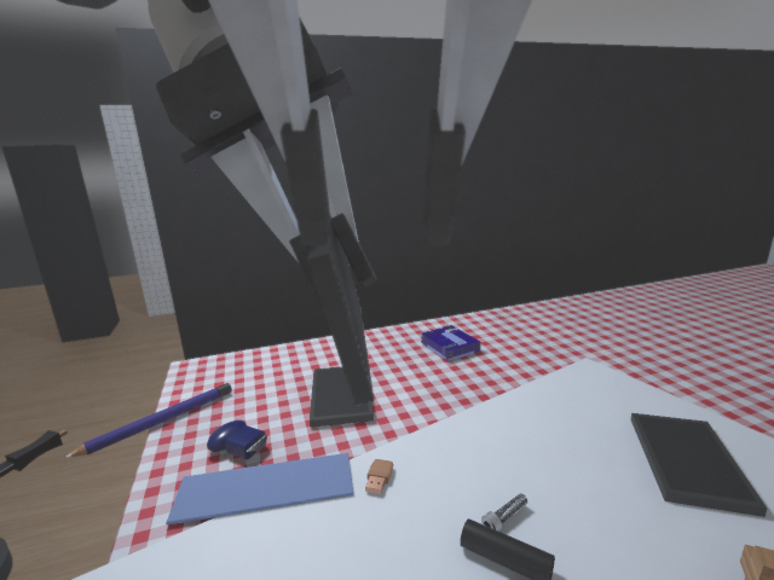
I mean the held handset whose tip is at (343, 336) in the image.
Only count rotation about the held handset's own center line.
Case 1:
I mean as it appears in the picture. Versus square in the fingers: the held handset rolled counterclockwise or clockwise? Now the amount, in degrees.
clockwise, 12.3°
